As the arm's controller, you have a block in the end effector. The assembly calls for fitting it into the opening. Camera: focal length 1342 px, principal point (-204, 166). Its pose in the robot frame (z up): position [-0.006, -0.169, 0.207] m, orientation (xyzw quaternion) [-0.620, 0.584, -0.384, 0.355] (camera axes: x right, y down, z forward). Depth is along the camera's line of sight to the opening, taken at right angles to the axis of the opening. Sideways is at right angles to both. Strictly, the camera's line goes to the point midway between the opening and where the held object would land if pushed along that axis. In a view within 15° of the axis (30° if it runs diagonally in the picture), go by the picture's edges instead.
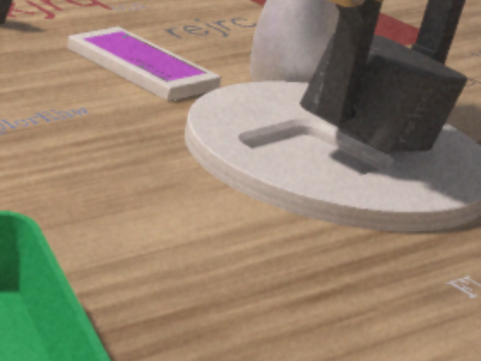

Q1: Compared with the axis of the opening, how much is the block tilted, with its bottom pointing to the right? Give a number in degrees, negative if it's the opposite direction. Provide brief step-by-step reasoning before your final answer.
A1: Bottom at (364, 127)
20 mm back along its center line: (389, 76)
If it were straight, that would be at (378, 76)
The difference has a component of 11.1 px to the right
At about 3.09 px/mm, that's 11.1 / 3.09 = 3.6 mm
Its top leans asin(3.6 / 20) = 10° that way, so its bottom points to the left
So: -10
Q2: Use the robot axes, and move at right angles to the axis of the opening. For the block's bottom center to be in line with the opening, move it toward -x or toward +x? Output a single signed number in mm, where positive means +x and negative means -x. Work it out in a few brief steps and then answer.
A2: Move to the right ≈ -13.8 mm, along [-0.41, -0.91, 0.00]
Move away from the viewer ≈ -11.1 mm, along [0.91, -0.41, 0.00]
x: -13.8 × -0.41 + -11.1 × 0.91 = -4.4 mm
So: -4.4
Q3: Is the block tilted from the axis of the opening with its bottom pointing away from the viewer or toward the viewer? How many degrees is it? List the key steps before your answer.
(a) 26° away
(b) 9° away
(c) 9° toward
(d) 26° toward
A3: If it were straight, the block would be seen about 68° from end-on
It's seen about 77° from end-on
Its top leans 77 - 68 = 9° away from the viewer, so its bottom points toward the viewer
So: c
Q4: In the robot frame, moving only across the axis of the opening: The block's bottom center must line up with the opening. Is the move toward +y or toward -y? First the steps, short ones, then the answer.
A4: Move to the right ≈ -13.8 mm, along [-0.41, -0.91, 0.00]
Move away from the viewer ≈ -11.1 mm, along [0.91, -0.41, 0.00]
y: -13.8 × -0.91 + -11.1 × -0.41 = 17.1 mm
So: +y
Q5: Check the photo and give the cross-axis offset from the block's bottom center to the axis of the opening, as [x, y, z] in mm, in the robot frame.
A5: [-4.4, 17.1, 0.0]
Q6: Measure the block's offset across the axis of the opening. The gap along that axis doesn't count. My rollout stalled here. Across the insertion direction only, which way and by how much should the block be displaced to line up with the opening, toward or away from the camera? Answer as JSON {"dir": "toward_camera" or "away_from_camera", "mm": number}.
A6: {"dir": "toward_camera", "mm": 11.1}
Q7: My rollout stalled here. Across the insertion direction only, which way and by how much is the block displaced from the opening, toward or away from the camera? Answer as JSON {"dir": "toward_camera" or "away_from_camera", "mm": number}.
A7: {"dir": "away_from_camera", "mm": 11.1}
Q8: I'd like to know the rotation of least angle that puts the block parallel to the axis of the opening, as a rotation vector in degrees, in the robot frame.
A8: [-13, -4, 0]
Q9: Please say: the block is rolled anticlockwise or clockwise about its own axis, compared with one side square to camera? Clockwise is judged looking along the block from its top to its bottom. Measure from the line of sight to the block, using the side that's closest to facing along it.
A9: Clockwise
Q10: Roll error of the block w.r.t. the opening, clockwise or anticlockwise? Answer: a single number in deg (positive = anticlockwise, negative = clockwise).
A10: 4
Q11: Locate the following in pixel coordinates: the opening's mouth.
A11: (315, 149)
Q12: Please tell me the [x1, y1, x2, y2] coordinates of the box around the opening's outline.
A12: [236, 118, 395, 182]
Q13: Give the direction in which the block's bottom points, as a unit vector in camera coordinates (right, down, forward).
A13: [-0.29, 0.88, 0.38]
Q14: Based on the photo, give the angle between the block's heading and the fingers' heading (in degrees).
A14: 13
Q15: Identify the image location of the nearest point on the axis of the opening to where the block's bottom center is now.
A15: (320, 129)
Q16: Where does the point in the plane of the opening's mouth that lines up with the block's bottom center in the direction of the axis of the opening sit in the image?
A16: (358, 146)
